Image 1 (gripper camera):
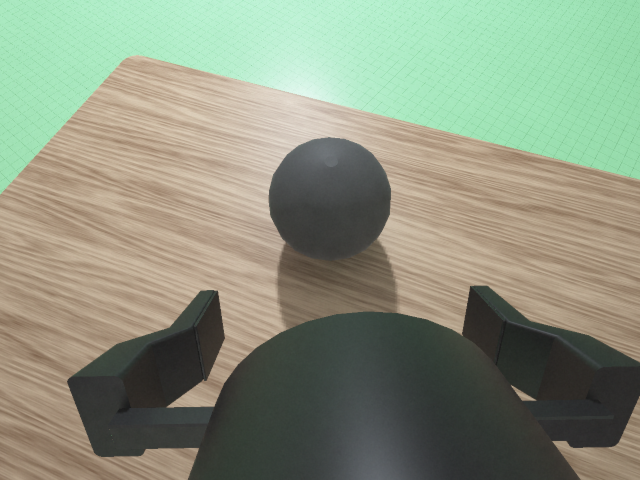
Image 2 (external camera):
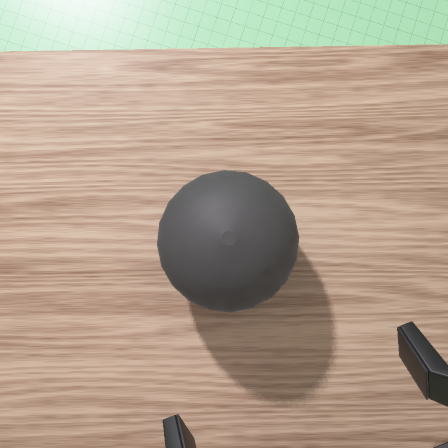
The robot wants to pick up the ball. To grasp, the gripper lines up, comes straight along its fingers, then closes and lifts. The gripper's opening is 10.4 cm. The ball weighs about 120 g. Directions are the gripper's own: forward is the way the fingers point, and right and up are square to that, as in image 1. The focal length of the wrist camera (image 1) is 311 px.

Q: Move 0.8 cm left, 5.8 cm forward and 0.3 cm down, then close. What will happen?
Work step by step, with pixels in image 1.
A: Open fingertips: [237, 264] and [408, 261]
Their height above the table: 1.9 cm
Way in: clear.
The fingers overlap it by 1.6 cm from their tips.
They meet a corner or a slope.
That's too steep for friction to hold.
Answer: It slips out as the fingers close.
